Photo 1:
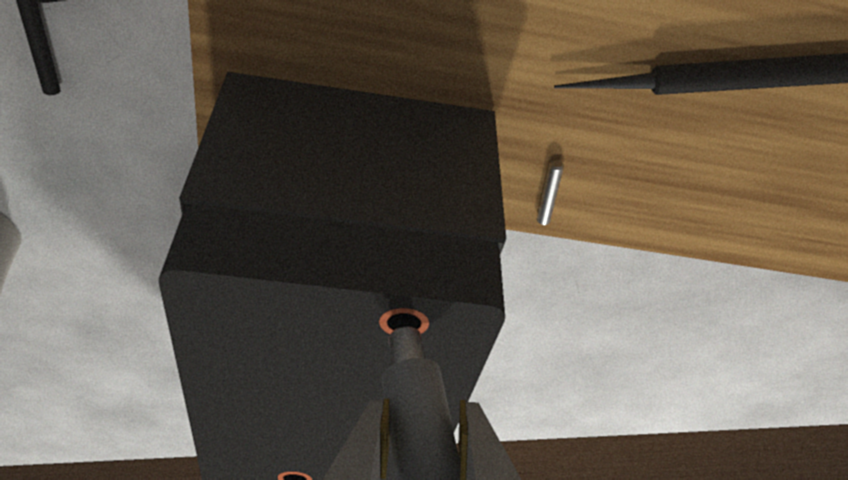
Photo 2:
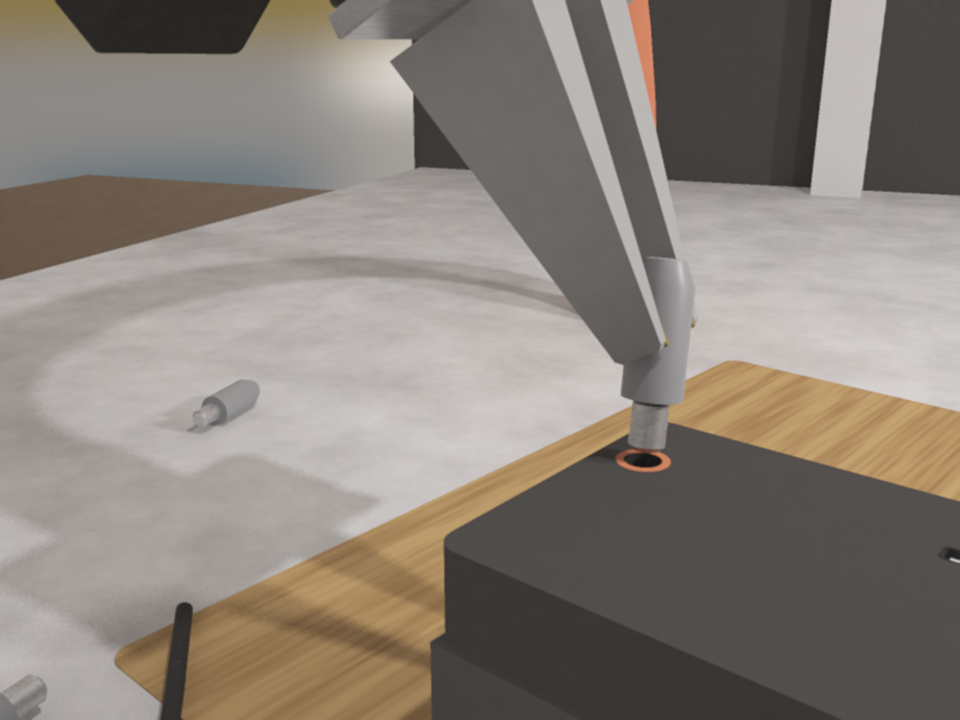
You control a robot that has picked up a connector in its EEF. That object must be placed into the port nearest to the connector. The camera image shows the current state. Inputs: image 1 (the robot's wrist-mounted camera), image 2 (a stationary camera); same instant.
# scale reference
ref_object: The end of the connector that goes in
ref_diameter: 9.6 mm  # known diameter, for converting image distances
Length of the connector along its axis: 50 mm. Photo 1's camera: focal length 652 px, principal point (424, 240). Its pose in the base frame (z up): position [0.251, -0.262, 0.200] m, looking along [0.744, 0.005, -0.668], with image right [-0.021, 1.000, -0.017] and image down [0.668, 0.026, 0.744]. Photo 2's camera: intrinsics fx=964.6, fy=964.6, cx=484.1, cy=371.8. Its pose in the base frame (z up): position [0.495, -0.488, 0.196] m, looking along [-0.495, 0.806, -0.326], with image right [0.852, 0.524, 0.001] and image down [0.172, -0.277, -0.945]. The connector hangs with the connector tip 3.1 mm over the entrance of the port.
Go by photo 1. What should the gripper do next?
Tilt the connector's tail end 10.5° left, pivoting on its tip. Shift the connector 0.6 mm toward the camera. Then push it straight in.
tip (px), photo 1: (403, 333)
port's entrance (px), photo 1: (404, 323)
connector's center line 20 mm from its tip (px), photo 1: (414, 394)
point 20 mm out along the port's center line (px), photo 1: (401, 384)
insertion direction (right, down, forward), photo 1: [0.02, -0.74, 0.67]
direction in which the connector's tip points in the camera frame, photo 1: [-0.17, -0.72, 0.67]
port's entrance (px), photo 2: (643, 460)
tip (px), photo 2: (645, 449)
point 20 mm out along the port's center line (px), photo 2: (647, 389)
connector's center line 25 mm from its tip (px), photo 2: (655, 356)
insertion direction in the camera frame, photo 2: [0.00, 0.95, 0.33]
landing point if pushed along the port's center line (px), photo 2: (645, 460)
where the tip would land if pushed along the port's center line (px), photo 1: (404, 324)
